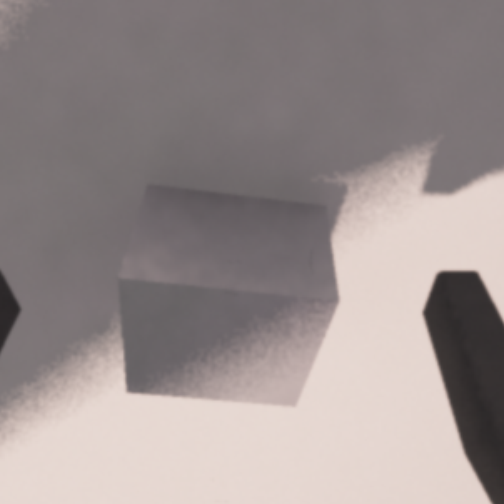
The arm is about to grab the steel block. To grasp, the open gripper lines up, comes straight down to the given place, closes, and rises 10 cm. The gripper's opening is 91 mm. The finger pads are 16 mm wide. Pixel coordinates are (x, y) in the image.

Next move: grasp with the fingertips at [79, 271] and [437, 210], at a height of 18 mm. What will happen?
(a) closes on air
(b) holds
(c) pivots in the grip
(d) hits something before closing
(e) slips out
e
